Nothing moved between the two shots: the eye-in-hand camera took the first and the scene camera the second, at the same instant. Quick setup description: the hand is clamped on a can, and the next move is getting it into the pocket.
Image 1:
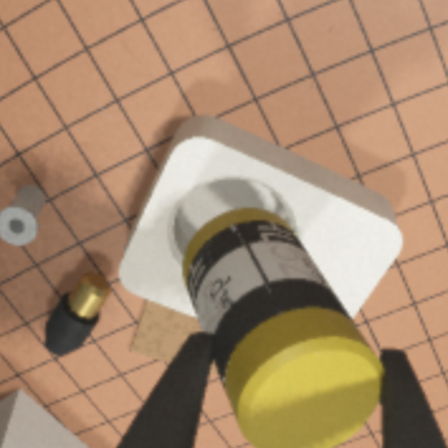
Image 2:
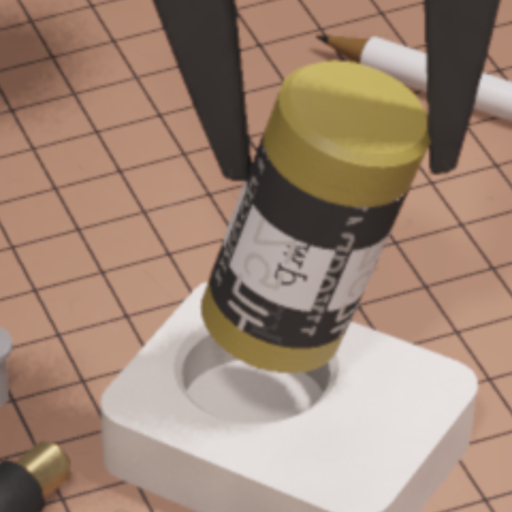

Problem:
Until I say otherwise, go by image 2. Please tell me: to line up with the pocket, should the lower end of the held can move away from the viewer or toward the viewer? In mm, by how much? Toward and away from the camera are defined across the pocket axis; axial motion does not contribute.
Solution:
Away, 0.6 mm
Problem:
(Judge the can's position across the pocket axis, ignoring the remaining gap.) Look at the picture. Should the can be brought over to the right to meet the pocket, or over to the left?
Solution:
left
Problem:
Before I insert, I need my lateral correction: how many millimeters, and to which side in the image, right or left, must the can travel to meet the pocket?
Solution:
2.6 mm, left
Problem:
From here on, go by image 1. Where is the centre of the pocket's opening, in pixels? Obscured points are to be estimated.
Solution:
(232, 234)
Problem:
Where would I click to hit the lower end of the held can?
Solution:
(239, 258)
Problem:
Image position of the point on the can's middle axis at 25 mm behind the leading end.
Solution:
(263, 304)
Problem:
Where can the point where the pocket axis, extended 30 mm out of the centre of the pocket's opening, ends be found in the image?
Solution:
(229, 288)
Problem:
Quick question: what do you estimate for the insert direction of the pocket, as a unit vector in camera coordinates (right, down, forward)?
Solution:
[-0.10, -0.64, 0.76]
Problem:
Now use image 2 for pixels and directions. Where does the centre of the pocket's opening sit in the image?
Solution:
(256, 366)
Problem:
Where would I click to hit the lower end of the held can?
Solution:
(268, 327)
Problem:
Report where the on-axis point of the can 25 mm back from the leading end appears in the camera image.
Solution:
(299, 250)
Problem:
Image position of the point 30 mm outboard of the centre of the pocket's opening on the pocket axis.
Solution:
(259, 274)
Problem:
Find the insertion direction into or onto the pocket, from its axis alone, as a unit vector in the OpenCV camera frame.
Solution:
[0.09, 0.62, 0.78]
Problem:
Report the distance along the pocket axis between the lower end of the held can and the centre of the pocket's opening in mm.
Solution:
13.7 mm
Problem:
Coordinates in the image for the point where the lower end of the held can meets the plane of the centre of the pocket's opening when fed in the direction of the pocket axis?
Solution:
(266, 368)
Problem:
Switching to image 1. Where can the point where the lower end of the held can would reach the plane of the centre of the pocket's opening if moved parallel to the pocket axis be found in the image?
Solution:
(240, 235)
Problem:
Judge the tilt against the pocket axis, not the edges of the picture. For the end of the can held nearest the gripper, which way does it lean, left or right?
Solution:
right
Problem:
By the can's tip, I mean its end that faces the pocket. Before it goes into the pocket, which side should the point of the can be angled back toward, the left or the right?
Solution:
It should be angled back toward the right.
